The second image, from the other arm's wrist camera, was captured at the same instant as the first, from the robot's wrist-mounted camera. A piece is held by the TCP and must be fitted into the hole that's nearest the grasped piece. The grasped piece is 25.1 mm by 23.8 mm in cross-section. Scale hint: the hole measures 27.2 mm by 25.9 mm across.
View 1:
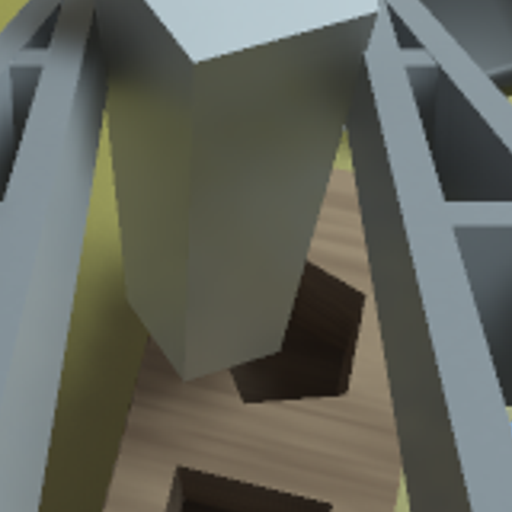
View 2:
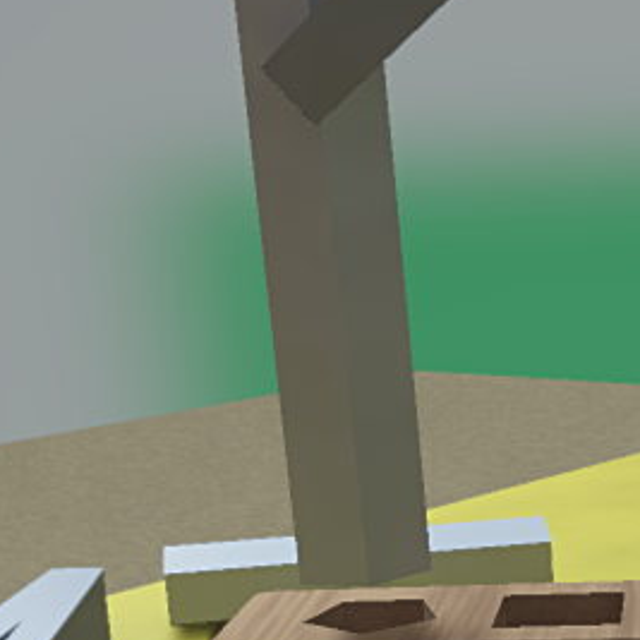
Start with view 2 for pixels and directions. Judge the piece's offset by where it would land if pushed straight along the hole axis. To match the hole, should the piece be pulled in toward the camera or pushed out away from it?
Pushed out
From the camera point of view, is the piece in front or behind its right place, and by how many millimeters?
In front, 12.6 mm
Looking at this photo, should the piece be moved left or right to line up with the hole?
It should be moved right.
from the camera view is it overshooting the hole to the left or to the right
to the left
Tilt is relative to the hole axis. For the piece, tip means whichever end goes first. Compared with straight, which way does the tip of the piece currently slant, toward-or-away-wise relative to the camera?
Toward the camera
